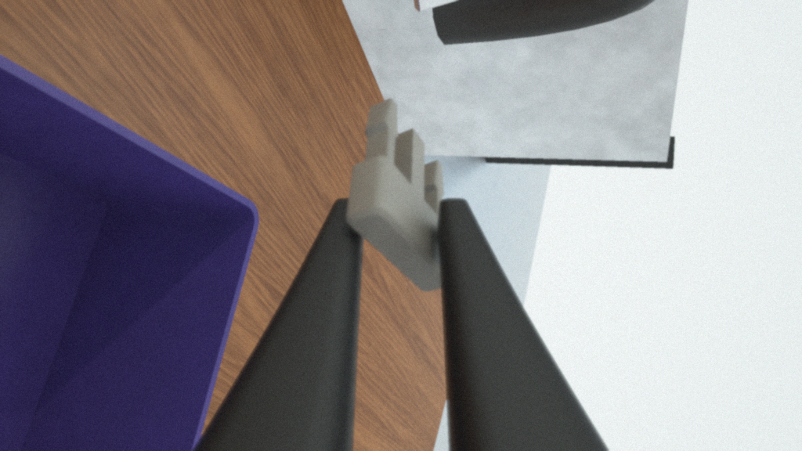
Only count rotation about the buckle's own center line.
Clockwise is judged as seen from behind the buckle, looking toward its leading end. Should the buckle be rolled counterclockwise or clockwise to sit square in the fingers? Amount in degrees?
Clockwise, 29.9°
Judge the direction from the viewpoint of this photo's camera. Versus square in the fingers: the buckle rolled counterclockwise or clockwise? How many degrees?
Counterclockwise, 29.9°
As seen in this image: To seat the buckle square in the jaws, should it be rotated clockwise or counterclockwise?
Clockwise
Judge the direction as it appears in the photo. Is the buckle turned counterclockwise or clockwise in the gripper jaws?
Counterclockwise
